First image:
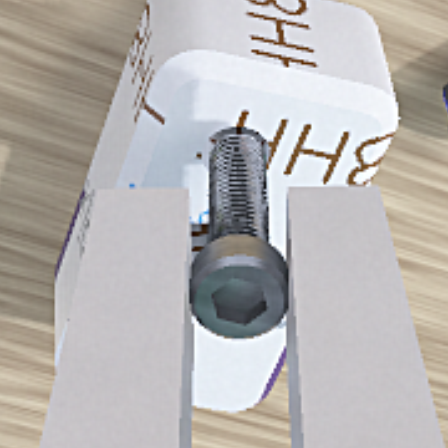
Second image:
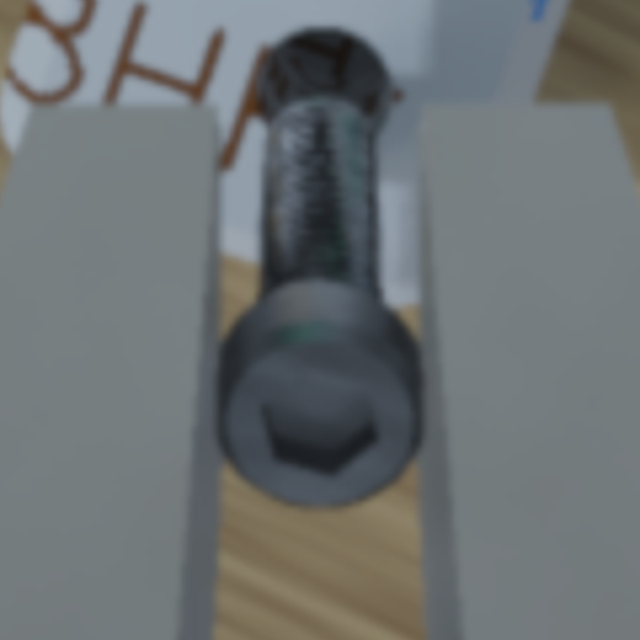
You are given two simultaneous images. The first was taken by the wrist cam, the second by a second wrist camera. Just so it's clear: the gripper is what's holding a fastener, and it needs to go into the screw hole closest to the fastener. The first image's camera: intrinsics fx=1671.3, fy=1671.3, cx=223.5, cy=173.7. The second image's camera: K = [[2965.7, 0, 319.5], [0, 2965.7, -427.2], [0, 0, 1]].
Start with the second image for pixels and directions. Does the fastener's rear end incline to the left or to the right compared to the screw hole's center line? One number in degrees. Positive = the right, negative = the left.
6

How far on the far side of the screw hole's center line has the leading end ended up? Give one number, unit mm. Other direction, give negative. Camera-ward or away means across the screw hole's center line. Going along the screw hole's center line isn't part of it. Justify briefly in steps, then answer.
The second image: leading end at (320,147), screw hole at (324,93)
The first image: leading end at (237,157), screw hole at (235,153)
Let g be the gap along the axis, d the offset away from the second image's camera, and s the offset to the right in the second image
s ≈ 0.4 mm
In the second image it looks 2.3 mm out along the axis: 0.29 g + 0.96 d = 2.3
In the first image it looks 0.3 mm out along the axis: 0.63 g - 0.74 d - 0.25 s = 0.3
Solving: g = 2.5 mm, d = 1.6 mm
=> 1.6

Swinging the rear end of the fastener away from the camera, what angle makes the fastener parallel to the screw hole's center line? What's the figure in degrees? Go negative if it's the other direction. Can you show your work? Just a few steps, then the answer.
If it were straight, the fastener would be seen about 18° from end-on
It's seen about 26° from end-on
Its rear end leans 26 - 18 = 8° further from the camera, so its leading end points nearer to the camera
=> -8
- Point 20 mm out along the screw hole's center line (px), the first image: (255,311)
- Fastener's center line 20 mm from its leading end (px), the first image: (239,286)
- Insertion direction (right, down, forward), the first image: [-0.07, -0.64, 0.77]
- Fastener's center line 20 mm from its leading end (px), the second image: (320,394)
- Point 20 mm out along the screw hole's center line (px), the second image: (286,243)
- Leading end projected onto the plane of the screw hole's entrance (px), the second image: (324,130)
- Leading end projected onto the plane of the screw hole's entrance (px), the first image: (235,139)
